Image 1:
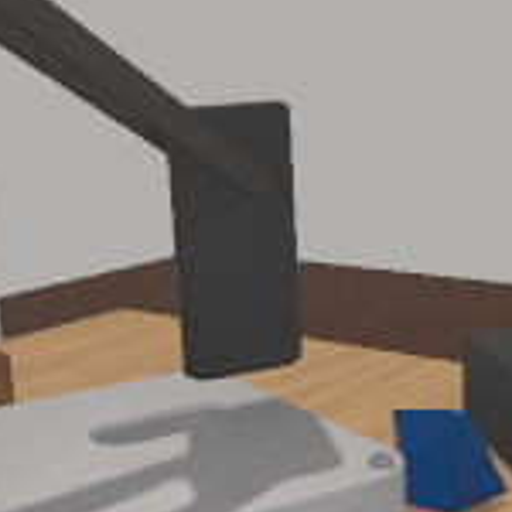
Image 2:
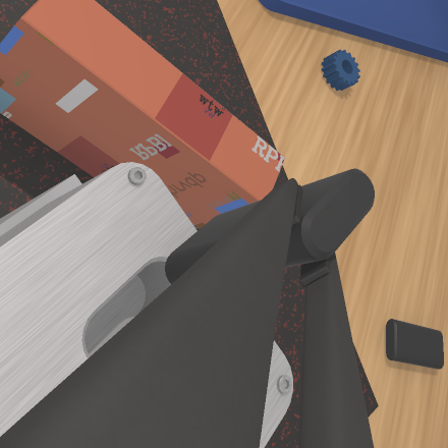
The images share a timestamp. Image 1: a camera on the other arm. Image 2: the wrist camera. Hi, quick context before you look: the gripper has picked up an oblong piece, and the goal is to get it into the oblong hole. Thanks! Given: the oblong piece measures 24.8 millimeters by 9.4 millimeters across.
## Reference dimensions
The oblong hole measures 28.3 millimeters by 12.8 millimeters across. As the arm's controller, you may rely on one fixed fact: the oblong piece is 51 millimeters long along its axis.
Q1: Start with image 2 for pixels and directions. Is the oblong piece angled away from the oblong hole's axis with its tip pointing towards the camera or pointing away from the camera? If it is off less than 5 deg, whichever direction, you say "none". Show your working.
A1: Tip at (201, 250)
50 mm back along its center line: (340, 211)
If it were straight, that would be at (340, 211)
The difference has a component of 0.0 px away from the camera
At about 3.45 px/mm, that's 0.0 / 3.45 = 0.0 mm
Its back end leans asin(0.0 / 50) = 0° that way
Answer: none

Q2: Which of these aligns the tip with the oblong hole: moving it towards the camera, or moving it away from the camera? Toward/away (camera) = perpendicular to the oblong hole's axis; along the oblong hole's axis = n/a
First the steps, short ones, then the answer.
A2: Image 2: tip at (201, 250), oblong hole at (138, 310)
Image 1: tip at (244, 368), oblong hole at (165, 423)
Let g be the gap along the axis, d the offset away from image 2's camera, and s the offset downward in image 2
s ≈ -10.5 mm
In image 2 it looks 16.0 mm out along the axis: 0.46 g + 0.89 d + 0.07 s = 16.0
In image 1 it looks 9.3 mm out along the axis: 0.95 g - 0.03 d - 0.31 s = 9.3
Solving: g = 6.8 mm, d = 15.3 mm
Answer: Towards

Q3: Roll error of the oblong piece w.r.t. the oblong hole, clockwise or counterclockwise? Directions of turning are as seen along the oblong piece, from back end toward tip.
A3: Clockwise
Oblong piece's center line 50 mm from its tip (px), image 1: (228, 111)
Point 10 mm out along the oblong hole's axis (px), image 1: (161, 372)
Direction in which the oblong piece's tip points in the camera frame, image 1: [0.05, 0.97, 0.25]
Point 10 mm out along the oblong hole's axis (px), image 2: (159, 306)
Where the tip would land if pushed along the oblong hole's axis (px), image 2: (186, 254)
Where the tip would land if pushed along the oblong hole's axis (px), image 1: (246, 402)
